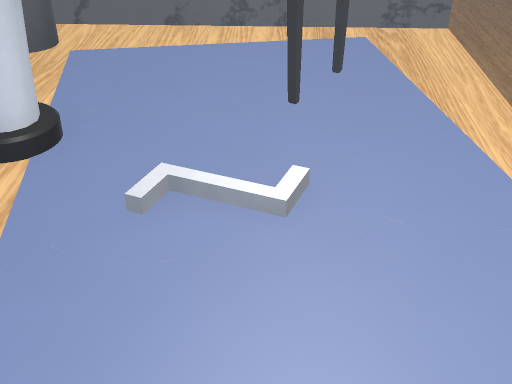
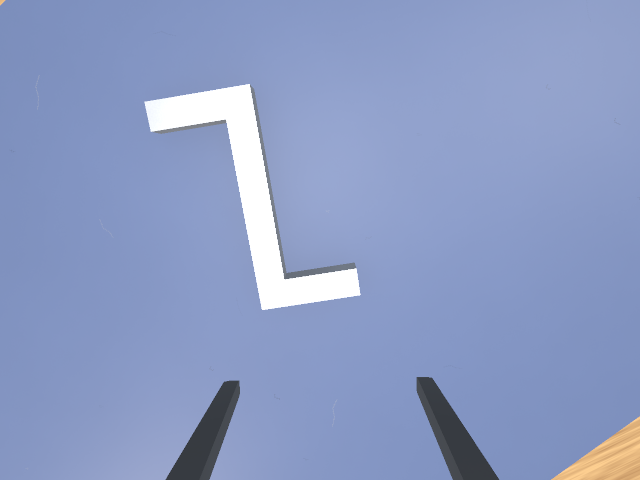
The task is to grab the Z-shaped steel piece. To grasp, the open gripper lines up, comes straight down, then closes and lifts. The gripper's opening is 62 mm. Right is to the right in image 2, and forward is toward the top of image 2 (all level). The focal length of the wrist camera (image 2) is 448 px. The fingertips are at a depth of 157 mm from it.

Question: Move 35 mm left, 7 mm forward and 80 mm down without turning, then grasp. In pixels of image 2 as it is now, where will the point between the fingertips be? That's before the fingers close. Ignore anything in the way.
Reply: (260, 297)

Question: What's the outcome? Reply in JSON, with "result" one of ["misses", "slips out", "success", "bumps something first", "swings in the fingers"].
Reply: {"result": "bumps something first"}
